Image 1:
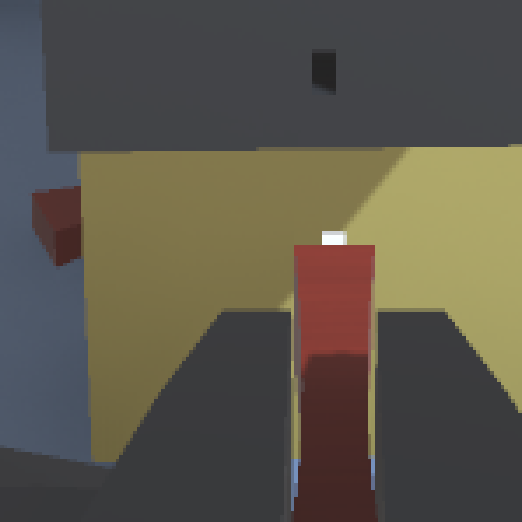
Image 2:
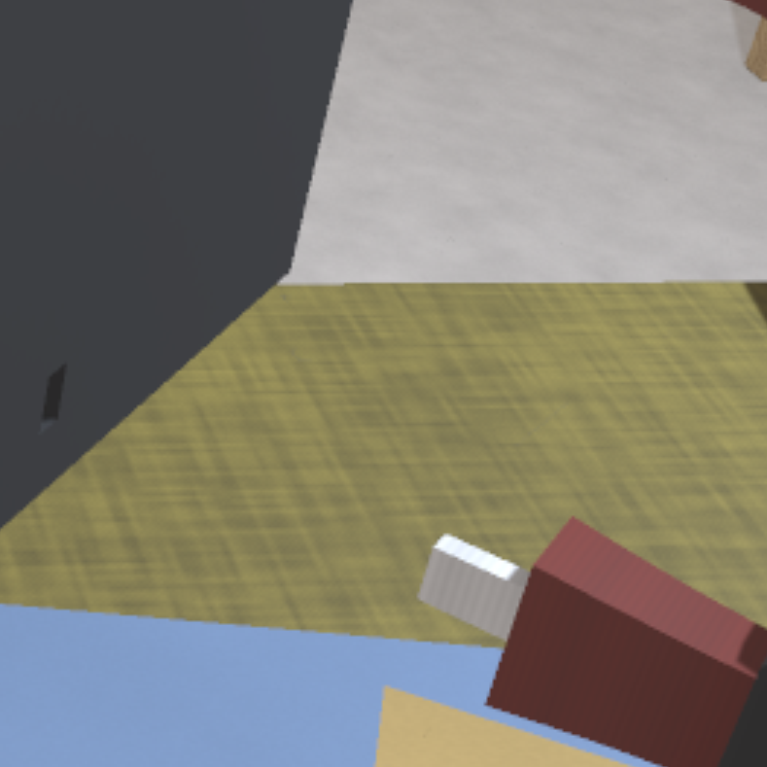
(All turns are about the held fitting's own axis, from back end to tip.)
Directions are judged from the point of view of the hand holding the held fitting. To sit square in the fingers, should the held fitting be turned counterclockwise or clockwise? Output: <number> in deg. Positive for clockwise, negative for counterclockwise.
-1.0
